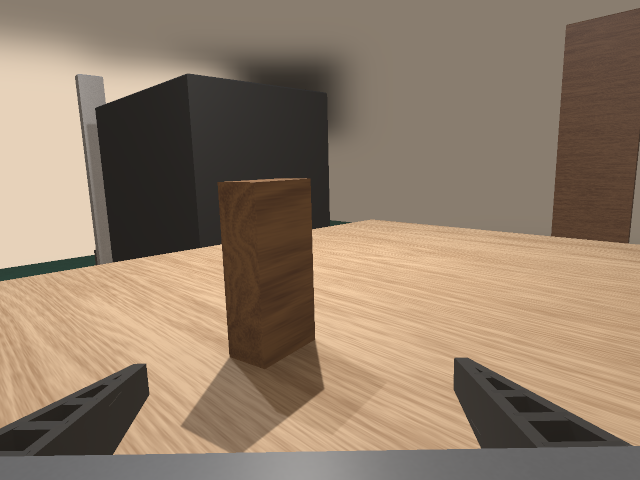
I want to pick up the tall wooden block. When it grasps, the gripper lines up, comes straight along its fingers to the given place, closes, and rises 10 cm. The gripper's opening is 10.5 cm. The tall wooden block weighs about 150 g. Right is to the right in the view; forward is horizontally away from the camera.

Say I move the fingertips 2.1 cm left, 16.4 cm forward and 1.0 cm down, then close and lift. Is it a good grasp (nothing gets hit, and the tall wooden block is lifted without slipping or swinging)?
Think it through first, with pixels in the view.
Open fingertips: [211, 281] and [354, 277]
Their height above the table: 5.1 cm
Way in: clear.
The fingers overlap it by 3.7 cm from their tips.
Width at the pads: 4.7 cm
Once gripped, the pads press on it head-on.
Weight: about 150 g
Center of mass: [270, 267]
The pads can hold that.
Answer: Yes.
